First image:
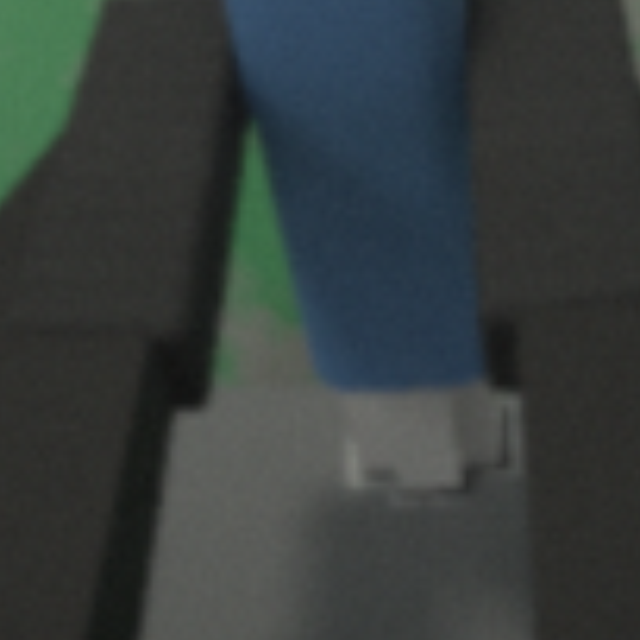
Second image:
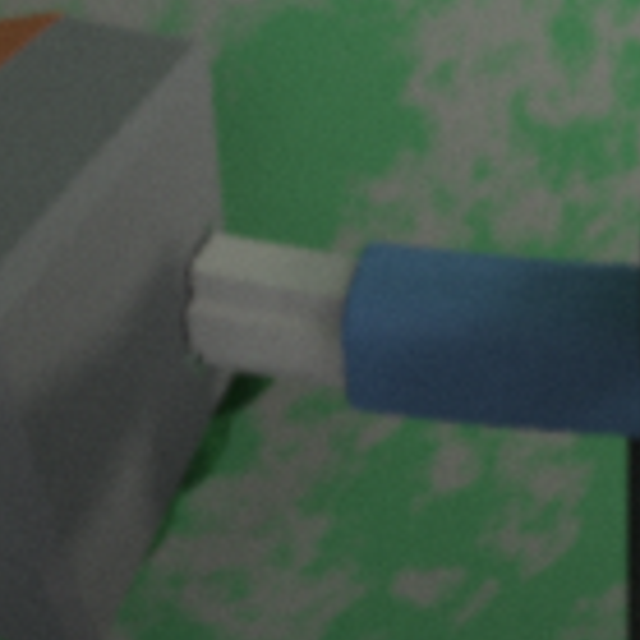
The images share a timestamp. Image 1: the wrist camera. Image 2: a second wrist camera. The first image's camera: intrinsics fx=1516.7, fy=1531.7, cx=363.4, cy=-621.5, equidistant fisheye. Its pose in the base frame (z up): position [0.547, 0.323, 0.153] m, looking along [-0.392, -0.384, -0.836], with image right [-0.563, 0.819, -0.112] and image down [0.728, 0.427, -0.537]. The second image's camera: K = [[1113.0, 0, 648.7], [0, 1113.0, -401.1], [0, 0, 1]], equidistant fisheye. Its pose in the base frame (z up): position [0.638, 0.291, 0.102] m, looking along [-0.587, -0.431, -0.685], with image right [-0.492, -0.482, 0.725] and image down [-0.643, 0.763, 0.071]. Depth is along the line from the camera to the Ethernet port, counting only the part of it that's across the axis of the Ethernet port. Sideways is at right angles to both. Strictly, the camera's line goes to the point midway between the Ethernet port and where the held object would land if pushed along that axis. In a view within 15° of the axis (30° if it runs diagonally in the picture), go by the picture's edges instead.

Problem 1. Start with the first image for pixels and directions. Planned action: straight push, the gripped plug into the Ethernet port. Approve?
Yes. It's lined up and straight, so guide it straight in.
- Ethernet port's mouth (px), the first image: (434, 441)
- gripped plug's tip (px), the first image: (431, 440)
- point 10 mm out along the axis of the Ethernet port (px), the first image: (420, 370)
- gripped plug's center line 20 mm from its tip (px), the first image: (402, 287)
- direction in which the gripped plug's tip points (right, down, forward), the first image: [0.14, 0.97, 0.22]
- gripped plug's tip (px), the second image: (205, 298)
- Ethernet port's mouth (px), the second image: (204, 299)
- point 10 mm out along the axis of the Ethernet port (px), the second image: (304, 318)
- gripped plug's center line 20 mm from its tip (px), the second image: (411, 332)
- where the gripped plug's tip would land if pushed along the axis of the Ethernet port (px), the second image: (203, 297)
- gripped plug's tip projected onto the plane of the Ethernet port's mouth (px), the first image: (432, 441)
